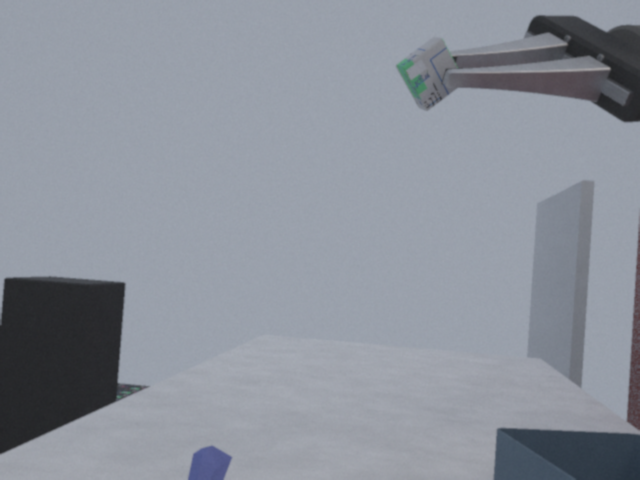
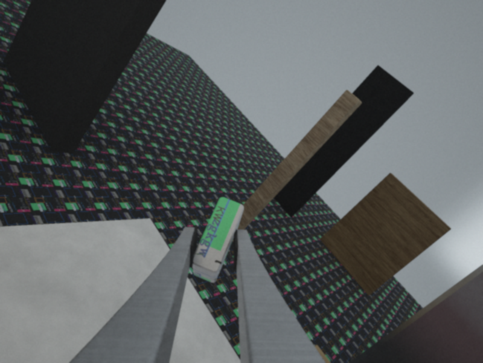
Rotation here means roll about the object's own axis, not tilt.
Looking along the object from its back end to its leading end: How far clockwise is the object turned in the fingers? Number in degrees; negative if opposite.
19.7
